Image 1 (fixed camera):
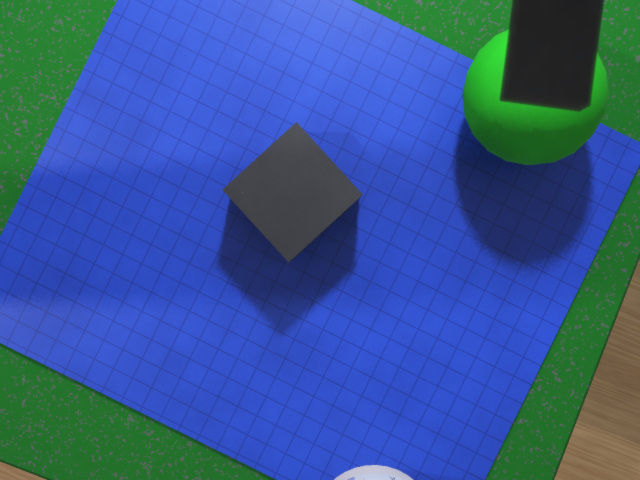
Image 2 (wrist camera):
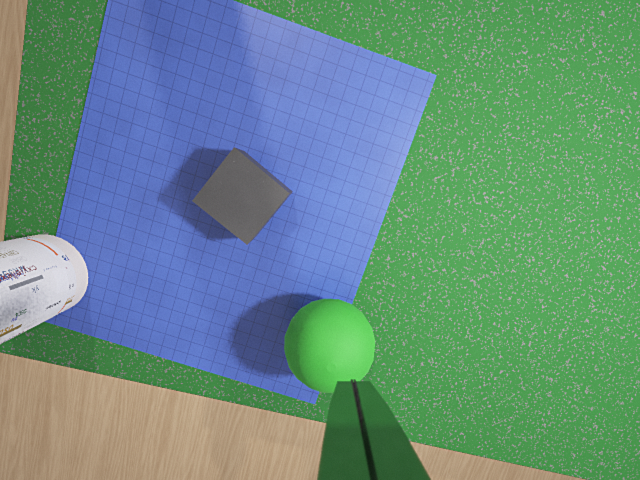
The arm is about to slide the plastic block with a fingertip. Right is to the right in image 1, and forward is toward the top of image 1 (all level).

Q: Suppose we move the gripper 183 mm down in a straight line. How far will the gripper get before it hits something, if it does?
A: All the way
